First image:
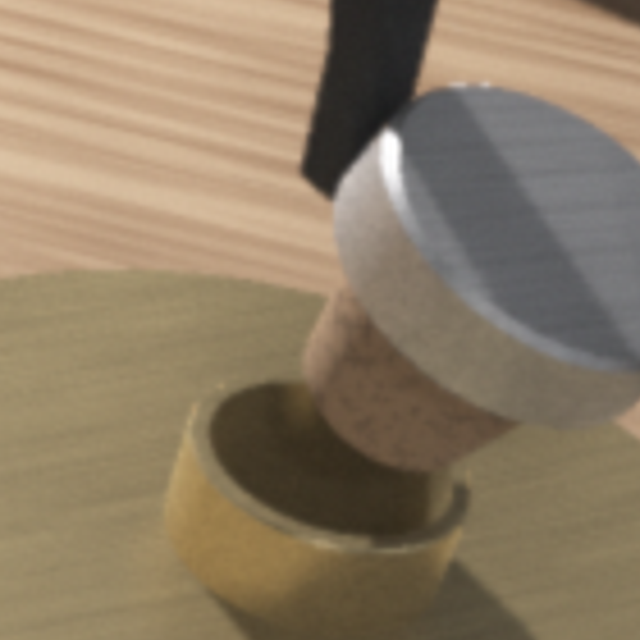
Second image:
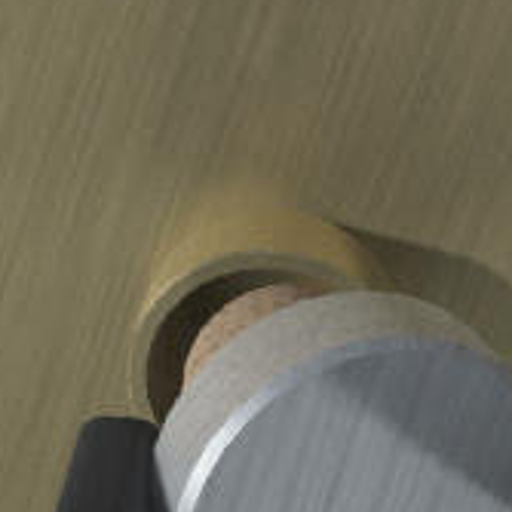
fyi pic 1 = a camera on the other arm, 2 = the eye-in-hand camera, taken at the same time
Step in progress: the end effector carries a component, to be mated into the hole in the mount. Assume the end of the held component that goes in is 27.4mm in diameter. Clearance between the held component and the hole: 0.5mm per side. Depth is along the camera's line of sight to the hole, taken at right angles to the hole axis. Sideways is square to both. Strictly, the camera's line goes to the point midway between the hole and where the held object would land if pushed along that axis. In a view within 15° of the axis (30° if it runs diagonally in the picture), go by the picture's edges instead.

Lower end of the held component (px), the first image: (388, 393)
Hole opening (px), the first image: (329, 455)
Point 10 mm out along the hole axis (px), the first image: (353, 388)
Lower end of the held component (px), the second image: (276, 373)
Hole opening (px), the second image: (265, 380)
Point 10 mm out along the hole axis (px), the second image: (260, 421)
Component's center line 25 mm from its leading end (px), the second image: (349, 488)
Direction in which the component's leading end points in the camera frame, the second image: [-0.32, -0.26, 0.91]
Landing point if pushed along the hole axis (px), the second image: (280, 340)
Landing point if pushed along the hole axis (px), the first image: (368, 448)
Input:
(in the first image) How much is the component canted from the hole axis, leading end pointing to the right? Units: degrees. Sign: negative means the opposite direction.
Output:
-17
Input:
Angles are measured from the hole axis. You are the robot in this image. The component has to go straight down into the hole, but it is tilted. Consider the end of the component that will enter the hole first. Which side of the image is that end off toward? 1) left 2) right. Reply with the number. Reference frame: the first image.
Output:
1
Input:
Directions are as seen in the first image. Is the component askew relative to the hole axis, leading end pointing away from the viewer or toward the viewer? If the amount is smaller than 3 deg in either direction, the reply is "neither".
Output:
Away
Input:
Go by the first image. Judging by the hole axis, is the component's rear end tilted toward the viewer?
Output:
Yes
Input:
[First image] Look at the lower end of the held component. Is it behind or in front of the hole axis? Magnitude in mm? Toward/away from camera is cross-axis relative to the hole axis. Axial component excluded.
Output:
Behind, 3.9 mm
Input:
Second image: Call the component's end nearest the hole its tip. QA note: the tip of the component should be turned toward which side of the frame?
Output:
Right
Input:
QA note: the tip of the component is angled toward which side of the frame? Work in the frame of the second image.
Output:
Left
